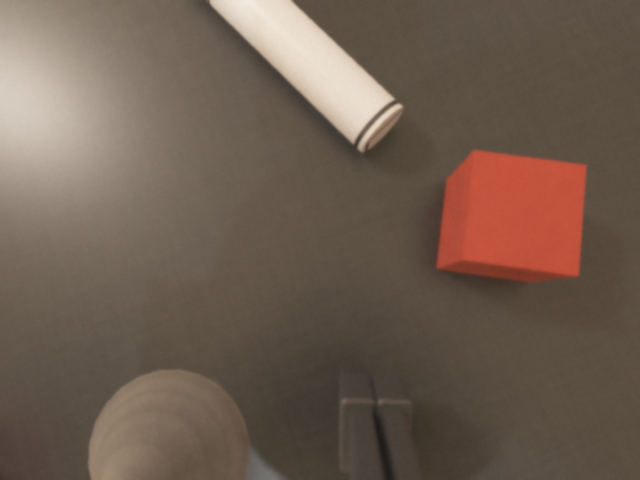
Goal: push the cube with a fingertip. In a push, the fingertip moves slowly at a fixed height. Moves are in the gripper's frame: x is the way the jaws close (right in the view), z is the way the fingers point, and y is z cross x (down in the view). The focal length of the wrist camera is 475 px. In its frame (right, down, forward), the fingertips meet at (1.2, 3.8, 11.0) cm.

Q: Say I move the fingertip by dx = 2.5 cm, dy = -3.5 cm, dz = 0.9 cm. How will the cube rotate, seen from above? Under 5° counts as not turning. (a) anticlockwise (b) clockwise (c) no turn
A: b

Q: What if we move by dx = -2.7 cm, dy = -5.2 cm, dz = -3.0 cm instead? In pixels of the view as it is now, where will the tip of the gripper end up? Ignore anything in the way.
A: (223, 175)
